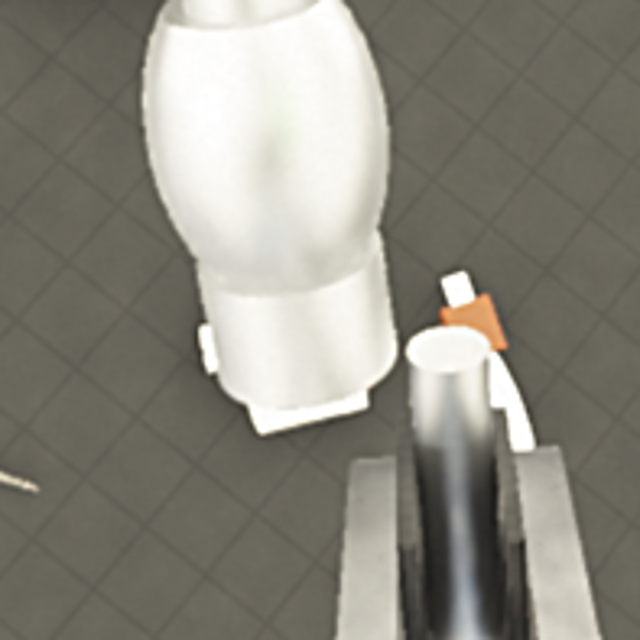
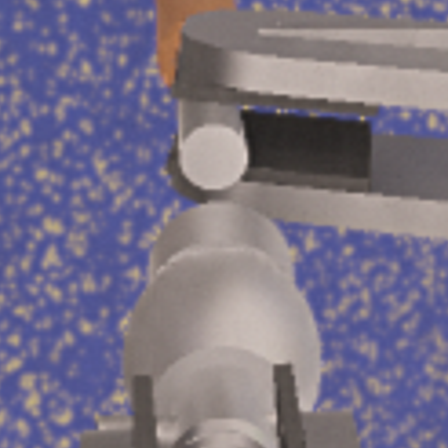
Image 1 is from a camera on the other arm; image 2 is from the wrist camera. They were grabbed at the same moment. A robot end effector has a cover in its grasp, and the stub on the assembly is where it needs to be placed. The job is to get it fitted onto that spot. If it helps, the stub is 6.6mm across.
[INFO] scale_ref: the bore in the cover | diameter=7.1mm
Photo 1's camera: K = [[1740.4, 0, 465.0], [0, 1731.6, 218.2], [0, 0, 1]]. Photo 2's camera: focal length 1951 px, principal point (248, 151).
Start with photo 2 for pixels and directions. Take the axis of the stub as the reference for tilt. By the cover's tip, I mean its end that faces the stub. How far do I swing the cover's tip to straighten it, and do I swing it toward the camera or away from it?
3°, away from the camera
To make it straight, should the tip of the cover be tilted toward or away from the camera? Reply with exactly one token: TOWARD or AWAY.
AWAY
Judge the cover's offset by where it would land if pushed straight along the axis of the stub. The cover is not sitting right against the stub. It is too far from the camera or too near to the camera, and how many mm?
Too far from the camera, by 11 mm.
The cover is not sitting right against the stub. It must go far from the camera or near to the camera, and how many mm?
Near to the camera, by 11 mm.
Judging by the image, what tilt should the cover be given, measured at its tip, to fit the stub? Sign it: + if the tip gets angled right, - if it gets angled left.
-2°
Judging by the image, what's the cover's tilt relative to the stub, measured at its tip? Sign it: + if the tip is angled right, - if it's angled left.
2°
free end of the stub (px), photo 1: (448, 348)
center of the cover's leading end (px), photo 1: (308, 362)
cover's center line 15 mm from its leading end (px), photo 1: (278, 195)
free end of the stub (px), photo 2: (213, 157)
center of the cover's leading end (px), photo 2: (220, 268)
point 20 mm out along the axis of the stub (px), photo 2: (221, 223)
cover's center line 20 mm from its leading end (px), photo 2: (221, 356)
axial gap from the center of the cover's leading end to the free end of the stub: 1 mm
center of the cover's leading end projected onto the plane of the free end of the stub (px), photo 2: (220, 266)
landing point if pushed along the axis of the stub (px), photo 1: (308, 367)
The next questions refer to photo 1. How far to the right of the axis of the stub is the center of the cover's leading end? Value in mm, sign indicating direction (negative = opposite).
-11
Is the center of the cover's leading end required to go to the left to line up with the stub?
no
